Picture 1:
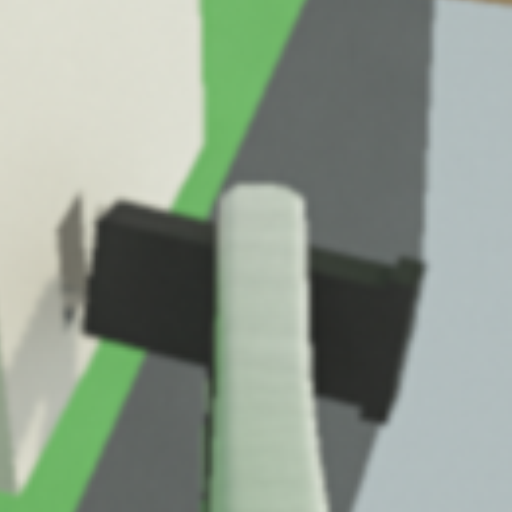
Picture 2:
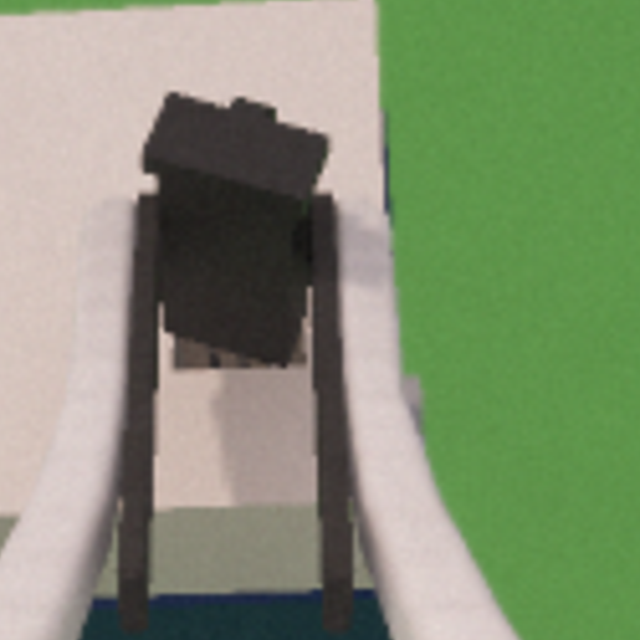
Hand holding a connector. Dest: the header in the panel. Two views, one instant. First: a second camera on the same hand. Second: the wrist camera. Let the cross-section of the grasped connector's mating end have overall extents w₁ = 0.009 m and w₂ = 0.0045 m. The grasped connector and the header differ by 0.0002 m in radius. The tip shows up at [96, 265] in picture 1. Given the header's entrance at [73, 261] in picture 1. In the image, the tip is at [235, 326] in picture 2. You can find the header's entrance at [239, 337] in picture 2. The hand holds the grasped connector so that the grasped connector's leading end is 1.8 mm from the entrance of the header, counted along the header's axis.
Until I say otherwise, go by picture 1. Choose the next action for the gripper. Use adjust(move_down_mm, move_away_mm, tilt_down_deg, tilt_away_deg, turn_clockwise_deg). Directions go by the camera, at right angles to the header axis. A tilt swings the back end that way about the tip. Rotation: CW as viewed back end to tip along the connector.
adjust(0.0, 0.1, -4, -3, -19)

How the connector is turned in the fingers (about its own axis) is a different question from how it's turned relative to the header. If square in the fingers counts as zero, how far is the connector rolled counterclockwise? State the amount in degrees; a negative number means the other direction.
-19
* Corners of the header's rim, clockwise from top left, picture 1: [80, 187], [89, 290], [65, 333], [55, 229]
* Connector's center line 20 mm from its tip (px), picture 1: [371, 335]
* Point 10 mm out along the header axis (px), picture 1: [208, 285]
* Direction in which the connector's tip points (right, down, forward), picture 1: [-0.96, -0.24, 0.16]
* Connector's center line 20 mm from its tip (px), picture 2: [235, 167]
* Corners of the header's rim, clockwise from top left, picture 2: [173, 310], [304, 304], [306, 365], [172, 371]
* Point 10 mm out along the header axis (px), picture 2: [226, 265]
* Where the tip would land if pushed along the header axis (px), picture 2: [237, 339]
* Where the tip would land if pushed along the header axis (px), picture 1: [72, 261]
